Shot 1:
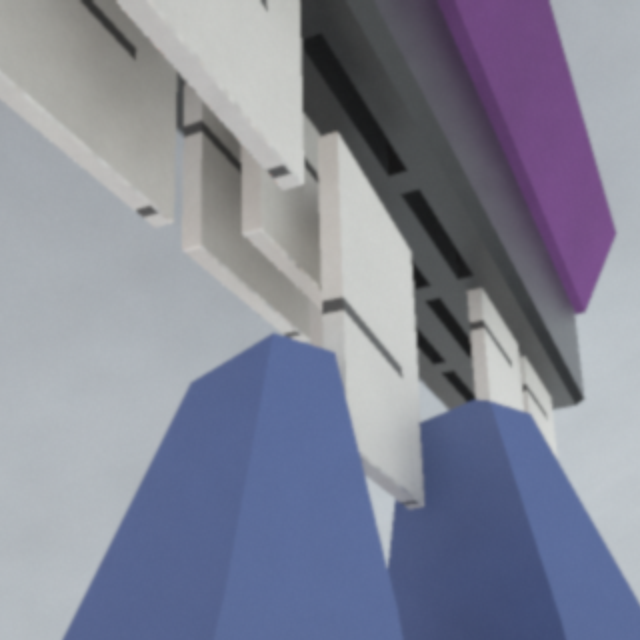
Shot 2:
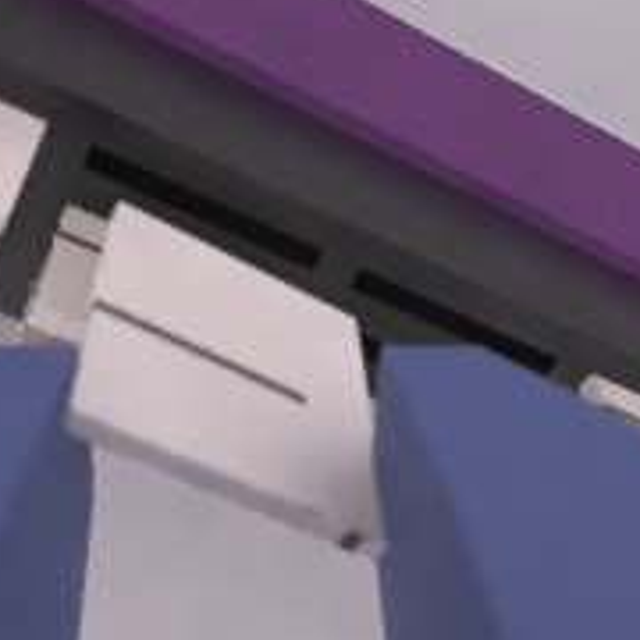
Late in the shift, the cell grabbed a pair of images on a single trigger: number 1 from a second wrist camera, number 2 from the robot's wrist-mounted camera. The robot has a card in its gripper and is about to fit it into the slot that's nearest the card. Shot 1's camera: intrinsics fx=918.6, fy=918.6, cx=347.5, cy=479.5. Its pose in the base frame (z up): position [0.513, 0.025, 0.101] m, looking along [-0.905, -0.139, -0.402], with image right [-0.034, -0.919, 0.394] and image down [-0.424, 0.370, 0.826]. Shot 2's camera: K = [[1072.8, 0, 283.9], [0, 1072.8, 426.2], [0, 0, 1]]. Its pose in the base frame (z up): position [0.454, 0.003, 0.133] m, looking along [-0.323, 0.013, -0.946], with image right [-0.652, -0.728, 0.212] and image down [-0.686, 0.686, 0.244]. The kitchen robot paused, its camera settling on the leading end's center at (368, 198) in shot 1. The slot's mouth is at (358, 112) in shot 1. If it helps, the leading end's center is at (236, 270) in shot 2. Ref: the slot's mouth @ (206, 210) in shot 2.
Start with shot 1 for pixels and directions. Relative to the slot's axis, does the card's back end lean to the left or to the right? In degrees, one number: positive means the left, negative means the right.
+0.2
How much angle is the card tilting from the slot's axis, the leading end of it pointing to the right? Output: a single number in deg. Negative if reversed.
+0.2
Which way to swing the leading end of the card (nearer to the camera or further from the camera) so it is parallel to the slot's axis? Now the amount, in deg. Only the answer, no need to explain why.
Nearer, 0.5°
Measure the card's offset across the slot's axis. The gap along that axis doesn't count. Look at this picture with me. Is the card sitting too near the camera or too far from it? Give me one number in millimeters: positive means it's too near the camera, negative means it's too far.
-3.5 mm
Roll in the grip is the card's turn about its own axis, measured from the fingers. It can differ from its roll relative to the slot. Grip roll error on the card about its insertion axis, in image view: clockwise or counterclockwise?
clockwise
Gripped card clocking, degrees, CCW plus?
-28.3°
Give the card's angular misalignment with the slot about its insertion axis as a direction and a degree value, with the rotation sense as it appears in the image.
clockwise 2.6 deg
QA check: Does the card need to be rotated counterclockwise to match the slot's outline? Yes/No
Yes
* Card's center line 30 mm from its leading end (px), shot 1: (380, 461)
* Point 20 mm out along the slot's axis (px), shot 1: (366, 280)
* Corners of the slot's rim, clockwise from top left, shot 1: (297, 41), (321, 32), (408, 171), (388, 176)
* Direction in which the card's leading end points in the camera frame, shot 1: [-0.03, -0.96, 0.29]
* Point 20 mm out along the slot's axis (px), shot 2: (200, 313)
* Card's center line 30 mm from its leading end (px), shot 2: (232, 472)
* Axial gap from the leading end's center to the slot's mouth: 8.3 mm
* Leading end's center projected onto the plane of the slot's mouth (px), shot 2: (236, 230)
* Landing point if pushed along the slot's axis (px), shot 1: (365, 133)
